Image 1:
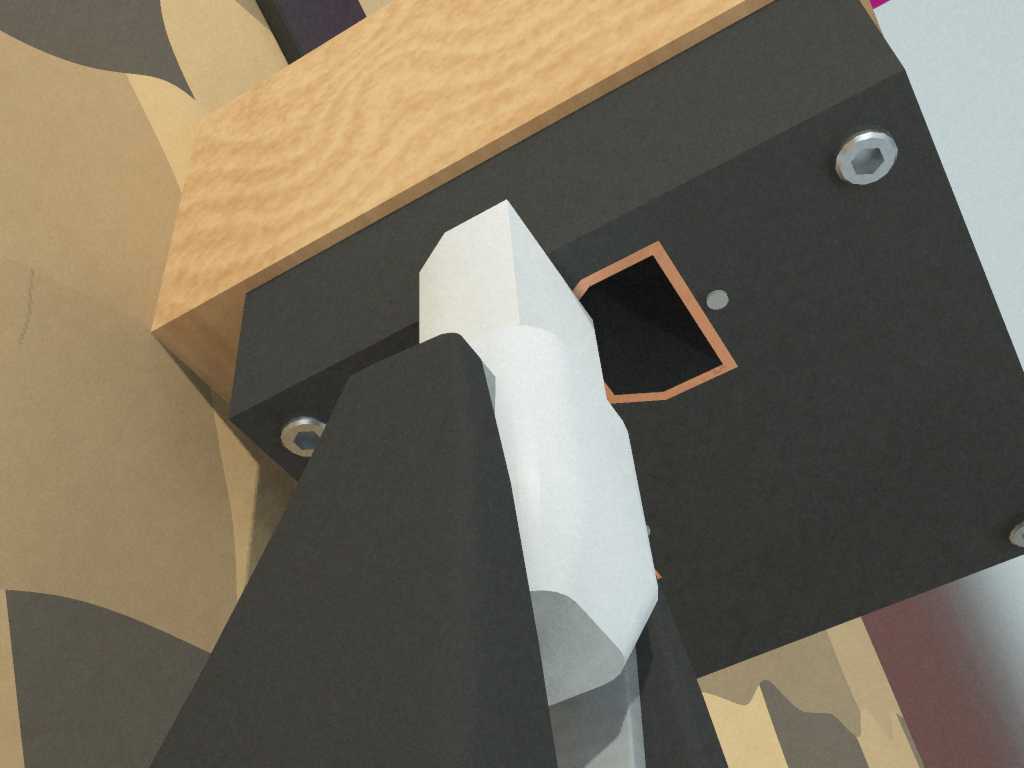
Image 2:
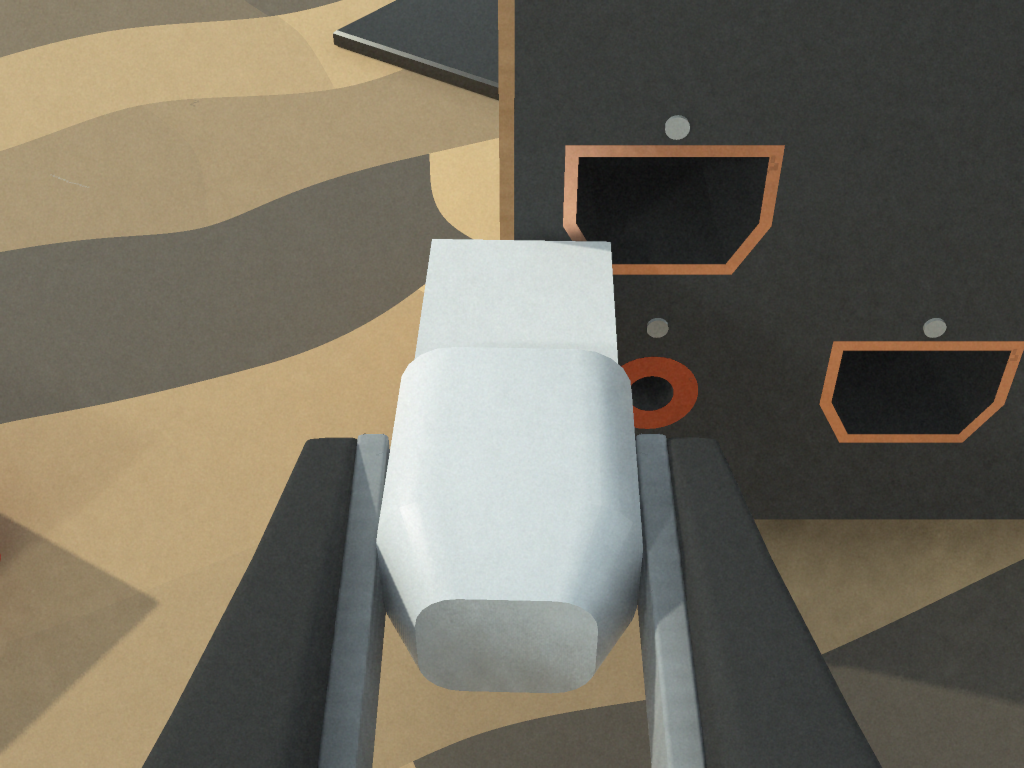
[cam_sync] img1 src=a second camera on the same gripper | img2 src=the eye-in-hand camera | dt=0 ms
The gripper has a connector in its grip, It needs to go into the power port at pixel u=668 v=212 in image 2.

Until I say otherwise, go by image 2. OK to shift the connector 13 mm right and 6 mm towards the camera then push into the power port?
Yes. It's already straight, so go ahead.
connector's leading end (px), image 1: (501, 286)
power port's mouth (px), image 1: (638, 336)
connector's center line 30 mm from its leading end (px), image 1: (523, 540)
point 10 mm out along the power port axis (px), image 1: (655, 409)
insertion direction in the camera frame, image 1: [-0.08, -0.68, 0.73]
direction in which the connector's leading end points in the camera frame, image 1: [-0.06, -0.66, 0.75]
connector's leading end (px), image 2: (520, 287)
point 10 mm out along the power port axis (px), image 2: (681, 279)
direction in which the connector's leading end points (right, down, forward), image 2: [0.03, -0.65, 0.76]
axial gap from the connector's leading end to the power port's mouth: 0 mm
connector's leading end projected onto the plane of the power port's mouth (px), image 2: (520, 284)
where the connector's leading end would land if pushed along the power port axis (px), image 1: (500, 284)
